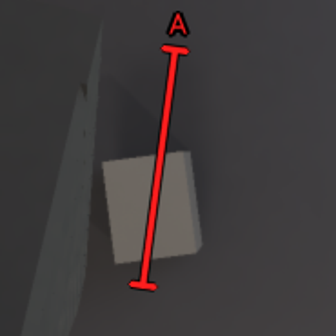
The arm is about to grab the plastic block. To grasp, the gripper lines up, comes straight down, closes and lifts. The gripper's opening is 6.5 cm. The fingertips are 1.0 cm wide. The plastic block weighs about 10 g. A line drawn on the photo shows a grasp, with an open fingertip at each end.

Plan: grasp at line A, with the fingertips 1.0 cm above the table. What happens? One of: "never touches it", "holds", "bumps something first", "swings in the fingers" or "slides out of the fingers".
holds
